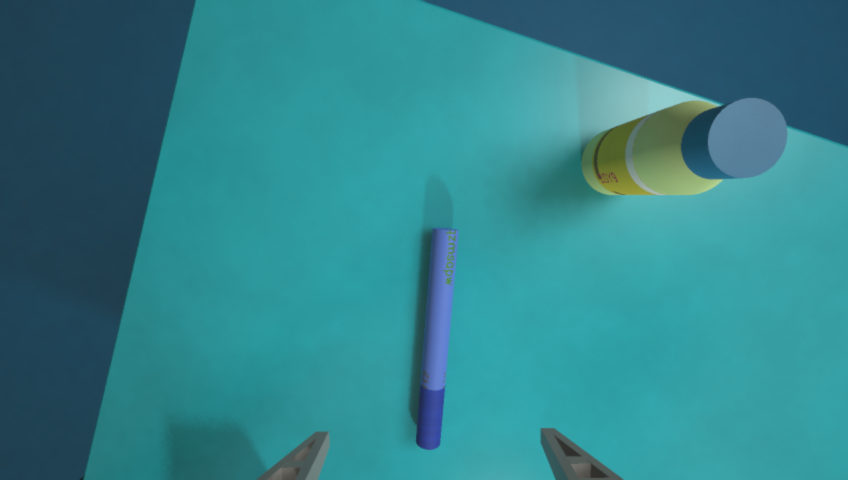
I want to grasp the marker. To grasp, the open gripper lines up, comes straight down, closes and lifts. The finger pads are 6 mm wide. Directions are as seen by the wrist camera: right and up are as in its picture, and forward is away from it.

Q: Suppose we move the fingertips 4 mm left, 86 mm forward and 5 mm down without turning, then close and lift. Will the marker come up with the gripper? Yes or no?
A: No
